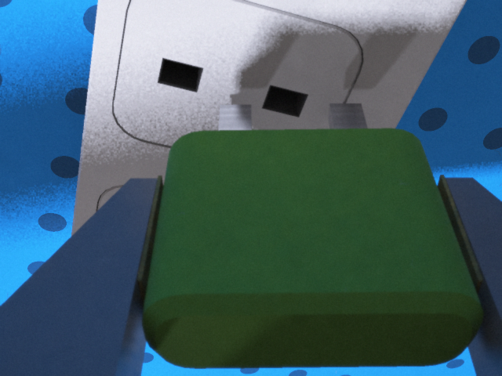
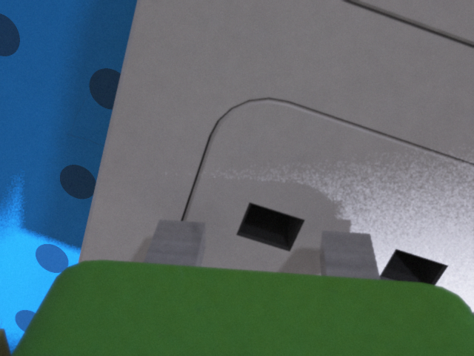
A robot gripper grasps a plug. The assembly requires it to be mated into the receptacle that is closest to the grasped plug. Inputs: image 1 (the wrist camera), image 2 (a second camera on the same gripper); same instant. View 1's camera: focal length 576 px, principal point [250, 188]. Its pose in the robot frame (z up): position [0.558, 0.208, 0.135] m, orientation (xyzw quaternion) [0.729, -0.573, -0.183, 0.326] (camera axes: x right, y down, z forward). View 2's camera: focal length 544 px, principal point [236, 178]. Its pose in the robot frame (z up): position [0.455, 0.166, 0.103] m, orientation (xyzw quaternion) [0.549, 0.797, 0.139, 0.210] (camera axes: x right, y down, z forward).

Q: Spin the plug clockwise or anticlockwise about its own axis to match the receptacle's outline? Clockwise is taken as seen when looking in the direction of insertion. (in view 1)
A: Clockwise
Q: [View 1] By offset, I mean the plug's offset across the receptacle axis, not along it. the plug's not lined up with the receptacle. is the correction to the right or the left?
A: to the left
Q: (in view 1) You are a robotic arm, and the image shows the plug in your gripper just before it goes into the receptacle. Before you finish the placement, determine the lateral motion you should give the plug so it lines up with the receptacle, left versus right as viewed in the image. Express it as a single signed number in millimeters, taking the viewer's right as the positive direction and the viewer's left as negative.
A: -11 mm
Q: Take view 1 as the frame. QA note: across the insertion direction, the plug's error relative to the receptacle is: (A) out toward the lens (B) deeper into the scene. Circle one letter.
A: B
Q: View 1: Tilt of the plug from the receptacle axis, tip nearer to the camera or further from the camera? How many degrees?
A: 0°
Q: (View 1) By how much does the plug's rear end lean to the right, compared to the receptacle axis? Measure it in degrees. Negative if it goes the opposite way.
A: +1
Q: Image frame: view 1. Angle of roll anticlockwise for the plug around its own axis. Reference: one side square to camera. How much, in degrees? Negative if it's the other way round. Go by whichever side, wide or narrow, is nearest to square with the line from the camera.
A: -6
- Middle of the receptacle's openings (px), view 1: [233, 88]
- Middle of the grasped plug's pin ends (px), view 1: [290, 110]
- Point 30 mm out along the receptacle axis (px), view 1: [228, 186]
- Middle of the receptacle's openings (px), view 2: [342, 250]
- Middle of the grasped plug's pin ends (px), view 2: [262, 236]
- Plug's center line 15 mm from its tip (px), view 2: [257, 313]
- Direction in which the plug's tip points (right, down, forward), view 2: [0.08, -0.49, 0.87]
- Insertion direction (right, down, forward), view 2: [0.07, -0.49, 0.87]
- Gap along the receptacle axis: 3 mm
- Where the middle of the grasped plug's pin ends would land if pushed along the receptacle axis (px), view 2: [263, 224]
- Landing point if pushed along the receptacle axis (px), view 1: [289, 103]
